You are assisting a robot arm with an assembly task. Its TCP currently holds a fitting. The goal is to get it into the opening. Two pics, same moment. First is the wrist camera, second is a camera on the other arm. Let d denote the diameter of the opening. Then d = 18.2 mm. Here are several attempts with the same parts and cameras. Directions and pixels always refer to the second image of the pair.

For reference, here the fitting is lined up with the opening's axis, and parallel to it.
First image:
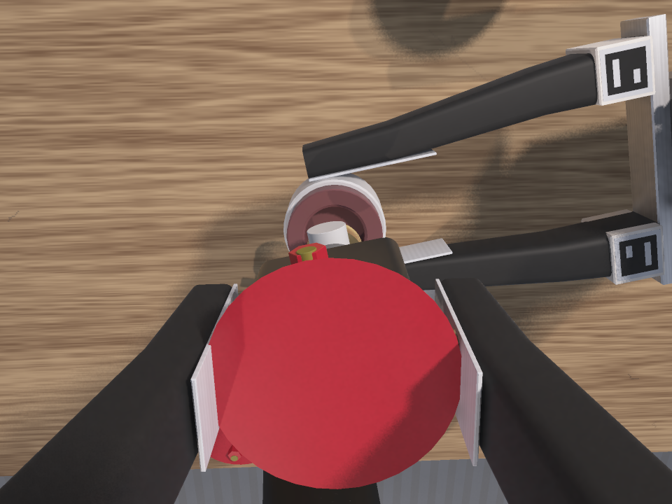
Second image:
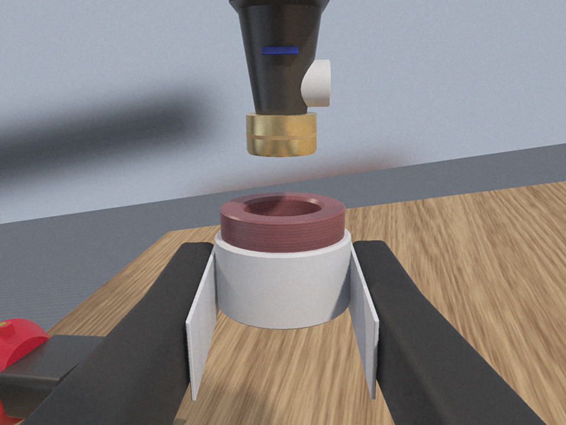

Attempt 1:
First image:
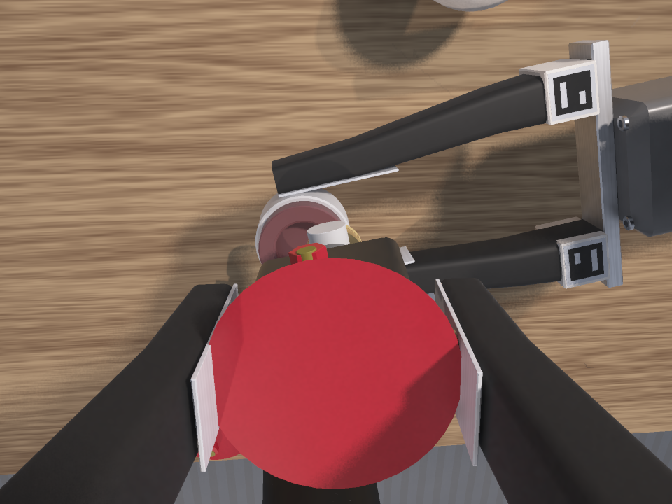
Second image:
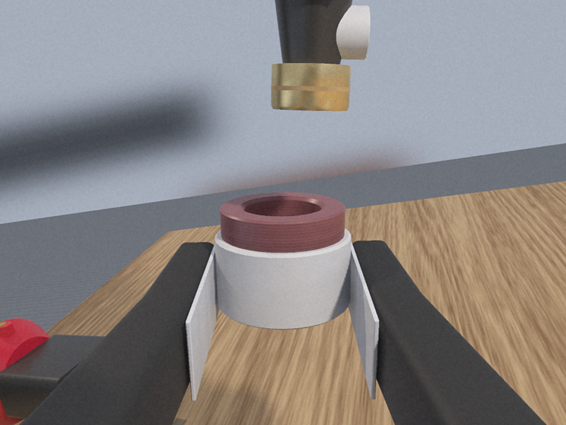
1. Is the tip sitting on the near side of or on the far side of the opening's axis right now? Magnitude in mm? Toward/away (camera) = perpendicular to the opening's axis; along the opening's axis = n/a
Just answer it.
Near side, 10.2 mm
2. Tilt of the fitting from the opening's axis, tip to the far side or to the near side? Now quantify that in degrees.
Near side, 2.3°
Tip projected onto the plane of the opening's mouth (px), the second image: [309, 216]
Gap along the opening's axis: 22.6 mm

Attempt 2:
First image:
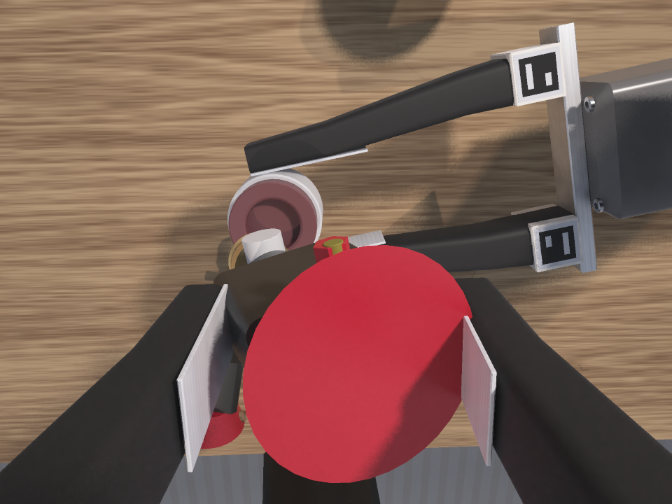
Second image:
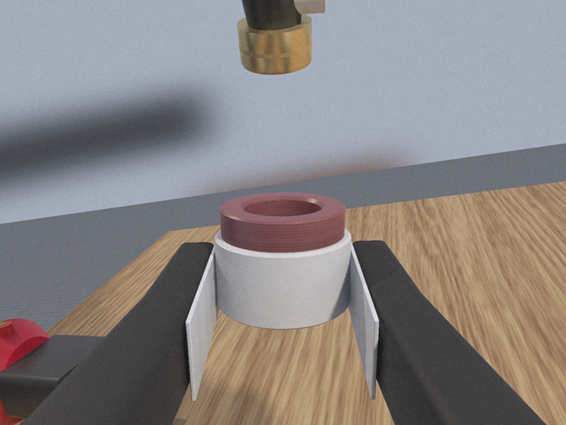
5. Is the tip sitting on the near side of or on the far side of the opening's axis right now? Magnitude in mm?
Far side, 1.8 mm
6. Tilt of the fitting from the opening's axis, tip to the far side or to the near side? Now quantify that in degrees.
Far side, 21.6°
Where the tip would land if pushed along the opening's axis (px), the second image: [278, 203]
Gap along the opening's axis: 32.4 mm

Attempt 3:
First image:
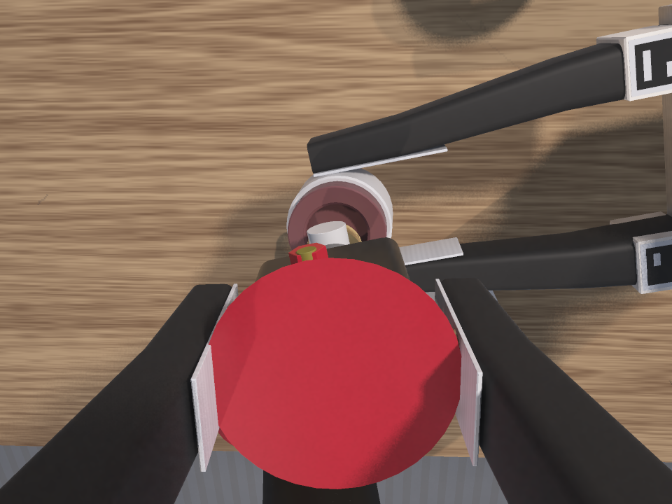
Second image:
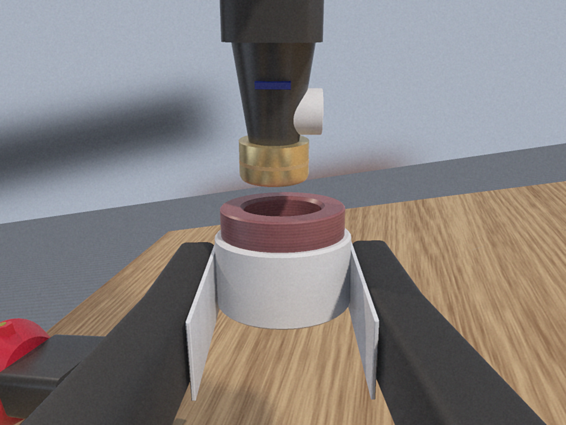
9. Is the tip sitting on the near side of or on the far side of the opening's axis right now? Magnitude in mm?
Far side, 0.3 mm
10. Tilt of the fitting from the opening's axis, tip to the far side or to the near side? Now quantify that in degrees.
Far side, 6.1°
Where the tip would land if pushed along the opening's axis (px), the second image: [274, 205]
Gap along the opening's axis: 6.7 mm

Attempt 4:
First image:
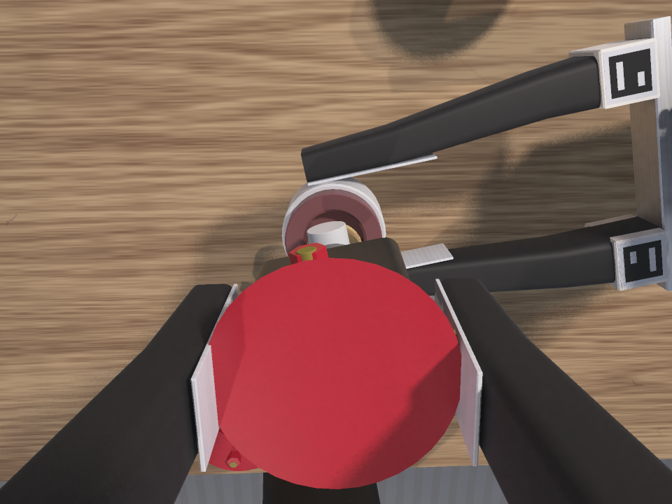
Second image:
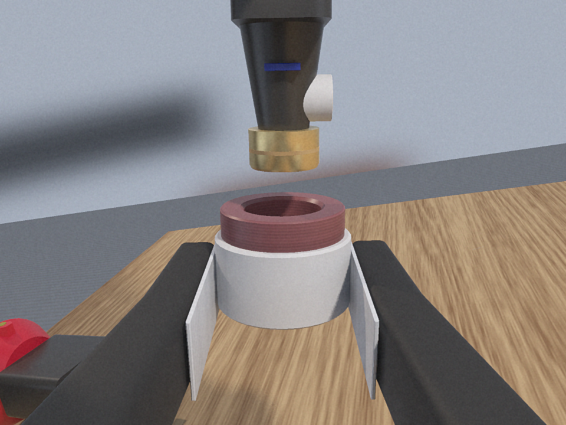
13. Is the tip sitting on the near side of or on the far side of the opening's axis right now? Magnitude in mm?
Near side, 0.5 mm
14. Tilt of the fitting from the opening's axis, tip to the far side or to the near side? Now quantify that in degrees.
Far side, 0.3°
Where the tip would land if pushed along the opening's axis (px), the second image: [284, 205]
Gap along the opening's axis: 9.3 mm

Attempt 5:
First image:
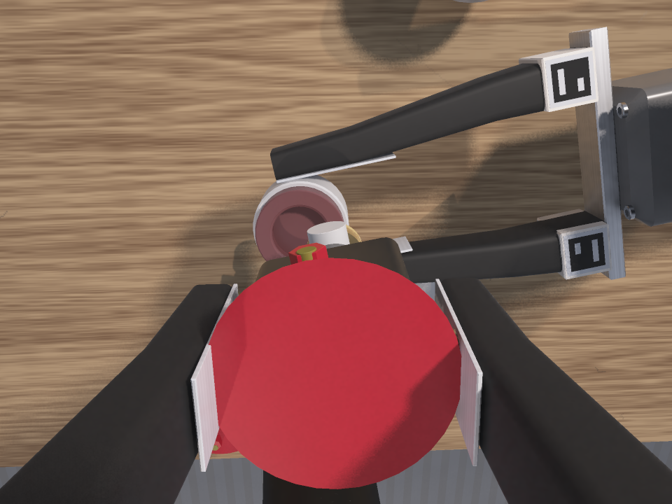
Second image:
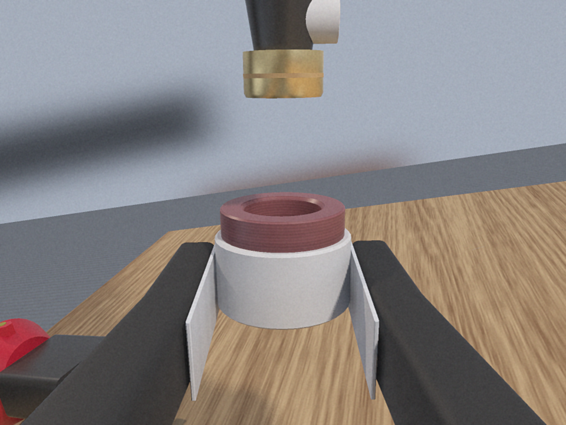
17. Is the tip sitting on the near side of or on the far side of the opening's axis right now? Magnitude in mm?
Near side, 11.5 mm
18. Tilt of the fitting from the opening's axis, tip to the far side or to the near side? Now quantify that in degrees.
Near side, 0.3°
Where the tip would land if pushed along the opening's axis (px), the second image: [285, 218]
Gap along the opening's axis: 25.3 mm
